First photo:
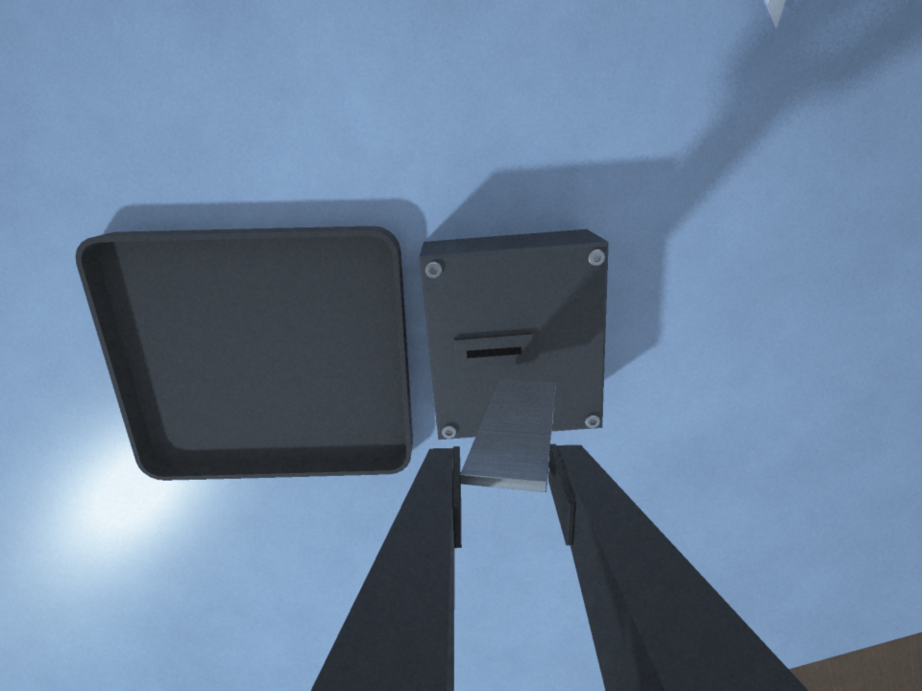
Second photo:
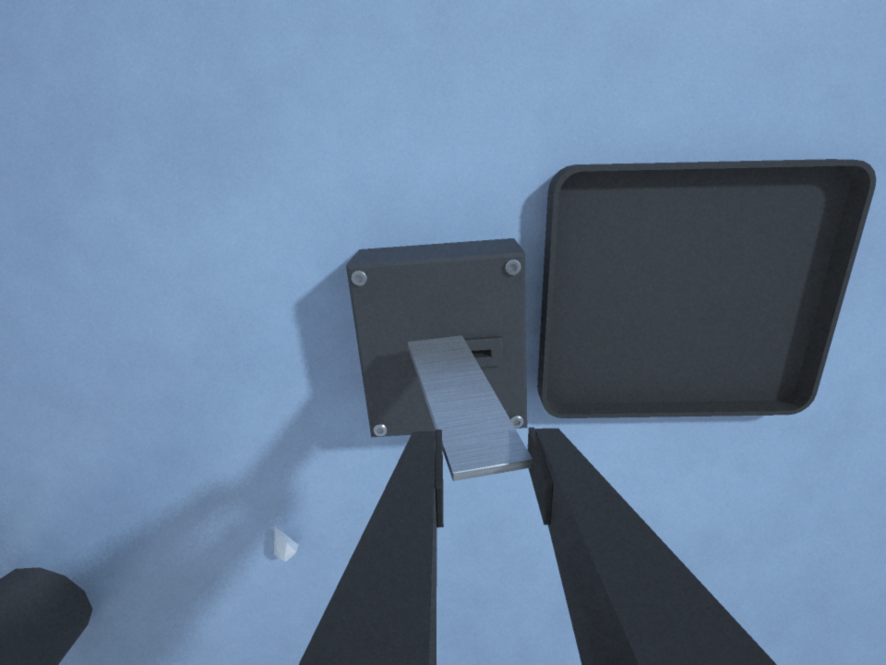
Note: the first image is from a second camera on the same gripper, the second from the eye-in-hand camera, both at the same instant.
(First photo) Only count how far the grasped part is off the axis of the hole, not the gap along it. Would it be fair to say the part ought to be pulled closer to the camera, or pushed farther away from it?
pulled
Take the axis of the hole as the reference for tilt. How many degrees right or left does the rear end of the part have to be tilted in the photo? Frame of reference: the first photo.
11° right.
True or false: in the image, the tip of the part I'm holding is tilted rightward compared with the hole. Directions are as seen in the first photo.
True
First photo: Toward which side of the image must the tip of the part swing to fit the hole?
Left
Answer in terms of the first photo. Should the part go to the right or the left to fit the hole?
It should go to the left.
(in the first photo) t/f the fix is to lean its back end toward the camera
false
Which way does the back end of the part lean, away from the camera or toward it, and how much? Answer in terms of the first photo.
Toward the camera, 9 degrees.
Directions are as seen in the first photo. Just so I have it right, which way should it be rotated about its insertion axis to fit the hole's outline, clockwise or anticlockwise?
Anticlockwise
